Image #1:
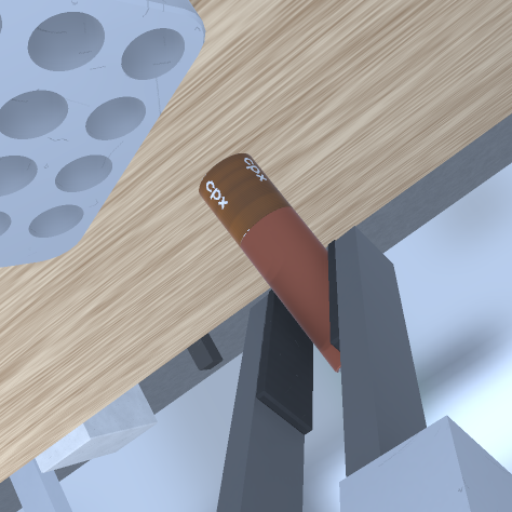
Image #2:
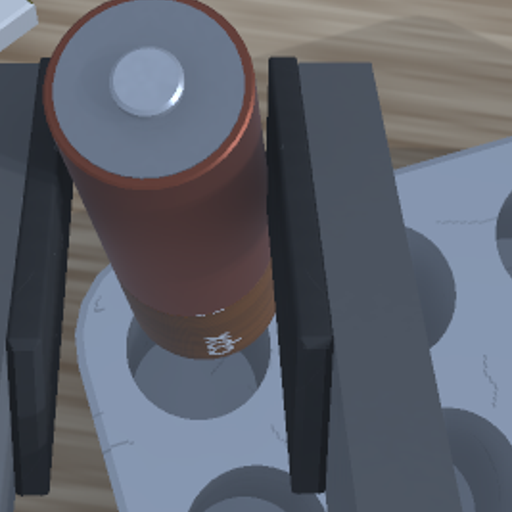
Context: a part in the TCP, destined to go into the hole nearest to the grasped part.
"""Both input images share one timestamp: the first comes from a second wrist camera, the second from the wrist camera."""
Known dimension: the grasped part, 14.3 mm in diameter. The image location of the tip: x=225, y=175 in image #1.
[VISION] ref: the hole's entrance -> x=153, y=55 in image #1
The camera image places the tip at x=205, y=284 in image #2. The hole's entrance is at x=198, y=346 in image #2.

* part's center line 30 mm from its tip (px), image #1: x=305, y=277
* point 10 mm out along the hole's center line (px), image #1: x=172, y=85
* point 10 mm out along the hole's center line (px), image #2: x=199, y=329
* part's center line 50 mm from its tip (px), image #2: x=148, y=86
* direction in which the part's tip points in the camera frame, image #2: [0.08, 0.38, 0.92]
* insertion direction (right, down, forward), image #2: [-0.01, 0.34, 0.94]
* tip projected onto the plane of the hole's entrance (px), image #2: x=198, y=357
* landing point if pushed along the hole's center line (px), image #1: x=150, y=53

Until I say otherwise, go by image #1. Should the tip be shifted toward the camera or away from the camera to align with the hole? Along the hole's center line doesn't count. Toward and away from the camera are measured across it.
away

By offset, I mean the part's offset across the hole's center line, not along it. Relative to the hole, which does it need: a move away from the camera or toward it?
away

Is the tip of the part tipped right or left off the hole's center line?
left
